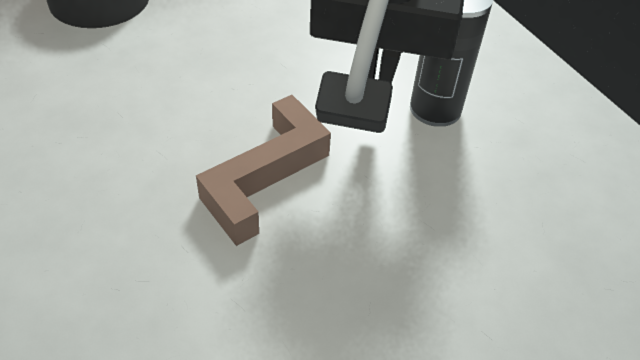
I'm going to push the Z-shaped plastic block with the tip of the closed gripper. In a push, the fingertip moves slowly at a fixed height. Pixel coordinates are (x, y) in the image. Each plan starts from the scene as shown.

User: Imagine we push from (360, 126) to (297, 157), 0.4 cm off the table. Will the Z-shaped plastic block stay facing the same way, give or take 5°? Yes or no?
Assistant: Yes

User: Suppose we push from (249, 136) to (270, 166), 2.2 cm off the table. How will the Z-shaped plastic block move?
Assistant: It slides along with almost no turn.

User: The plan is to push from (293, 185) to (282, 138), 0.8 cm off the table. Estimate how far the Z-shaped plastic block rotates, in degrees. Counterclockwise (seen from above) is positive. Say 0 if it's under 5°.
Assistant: 30
